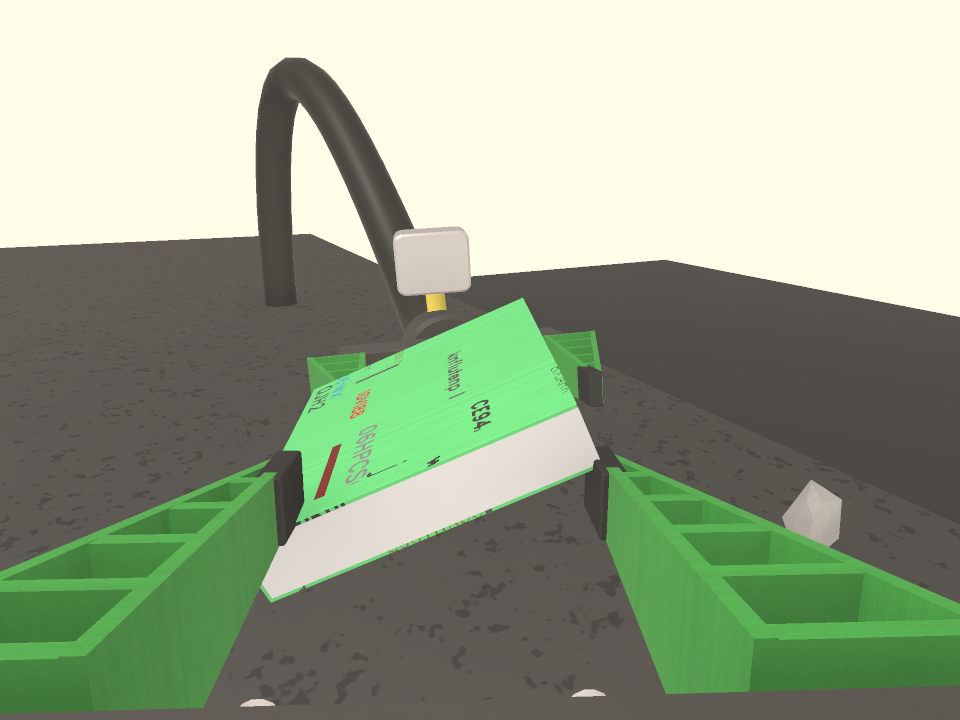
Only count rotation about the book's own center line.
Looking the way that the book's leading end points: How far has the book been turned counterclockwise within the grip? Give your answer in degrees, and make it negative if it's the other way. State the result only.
24
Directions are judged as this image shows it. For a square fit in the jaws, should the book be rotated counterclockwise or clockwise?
Clockwise
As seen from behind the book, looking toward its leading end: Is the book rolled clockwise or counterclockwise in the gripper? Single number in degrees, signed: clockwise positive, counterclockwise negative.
-24
